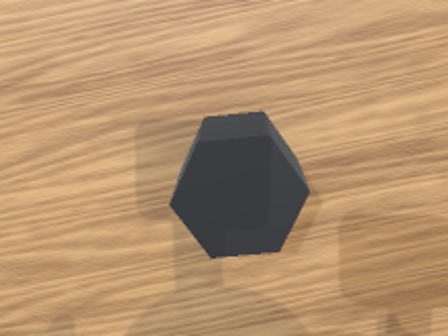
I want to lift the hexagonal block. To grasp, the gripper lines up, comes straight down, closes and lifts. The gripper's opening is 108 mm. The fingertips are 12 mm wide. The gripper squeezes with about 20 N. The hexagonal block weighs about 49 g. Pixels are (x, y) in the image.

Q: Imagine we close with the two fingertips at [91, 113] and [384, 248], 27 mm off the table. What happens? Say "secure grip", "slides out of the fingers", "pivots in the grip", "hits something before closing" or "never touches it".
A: secure grip
